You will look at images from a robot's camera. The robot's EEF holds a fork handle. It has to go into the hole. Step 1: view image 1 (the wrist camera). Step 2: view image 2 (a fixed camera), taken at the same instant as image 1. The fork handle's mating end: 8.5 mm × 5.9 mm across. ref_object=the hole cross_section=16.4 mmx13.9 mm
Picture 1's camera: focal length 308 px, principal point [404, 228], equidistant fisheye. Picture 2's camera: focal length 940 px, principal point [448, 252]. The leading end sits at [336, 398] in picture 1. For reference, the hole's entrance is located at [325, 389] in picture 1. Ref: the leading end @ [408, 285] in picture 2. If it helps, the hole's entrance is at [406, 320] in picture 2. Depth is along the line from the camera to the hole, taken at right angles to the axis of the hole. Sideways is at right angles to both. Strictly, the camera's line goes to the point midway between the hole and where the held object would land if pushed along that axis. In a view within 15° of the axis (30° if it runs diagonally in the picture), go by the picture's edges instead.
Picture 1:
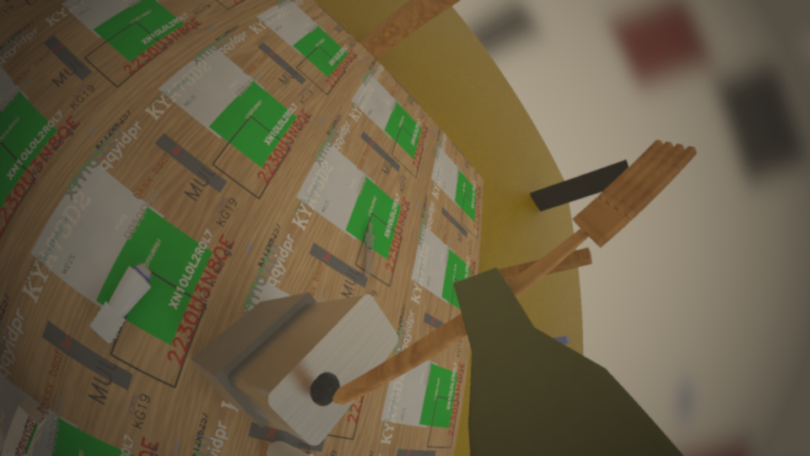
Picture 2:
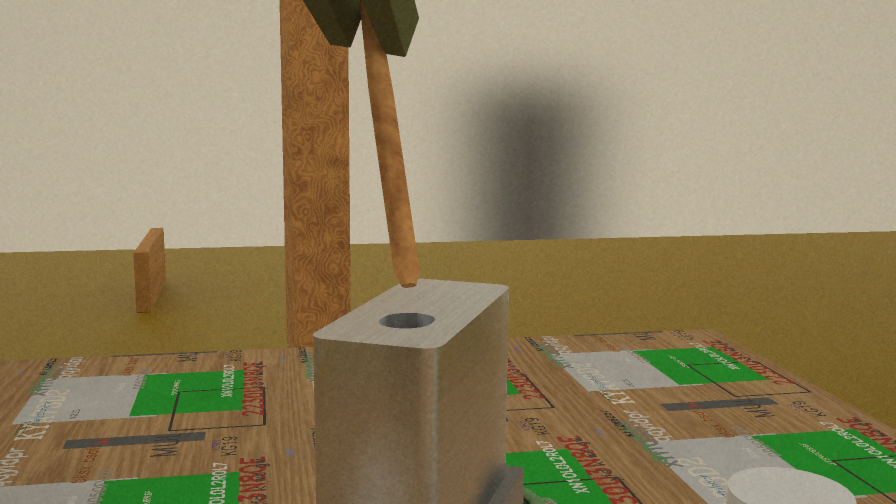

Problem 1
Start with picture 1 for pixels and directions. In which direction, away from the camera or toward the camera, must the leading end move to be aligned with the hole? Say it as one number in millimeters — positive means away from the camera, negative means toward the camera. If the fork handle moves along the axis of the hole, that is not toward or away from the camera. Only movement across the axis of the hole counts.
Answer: +0.1
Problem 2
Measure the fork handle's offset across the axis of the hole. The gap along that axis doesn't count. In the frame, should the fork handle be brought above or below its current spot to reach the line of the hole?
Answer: Above
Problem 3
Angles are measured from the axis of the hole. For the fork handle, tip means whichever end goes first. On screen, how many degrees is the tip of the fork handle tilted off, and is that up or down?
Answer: 26°, down
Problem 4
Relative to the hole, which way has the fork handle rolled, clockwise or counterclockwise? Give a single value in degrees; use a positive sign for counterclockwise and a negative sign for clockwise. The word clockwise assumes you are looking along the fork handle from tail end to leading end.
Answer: +4
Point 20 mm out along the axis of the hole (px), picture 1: [353, 395]
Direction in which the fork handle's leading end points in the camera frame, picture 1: [-0.70, 0.63, 0.35]
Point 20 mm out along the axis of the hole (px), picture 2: [407, 244]
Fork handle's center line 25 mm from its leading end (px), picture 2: [395, 193]
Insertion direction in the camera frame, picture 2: [-0.01, 0.98, 0.18]
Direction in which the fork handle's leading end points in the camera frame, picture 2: [0.15, 0.96, -0.25]
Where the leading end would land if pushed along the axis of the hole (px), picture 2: [408, 323]
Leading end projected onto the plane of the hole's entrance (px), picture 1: [323, 395]
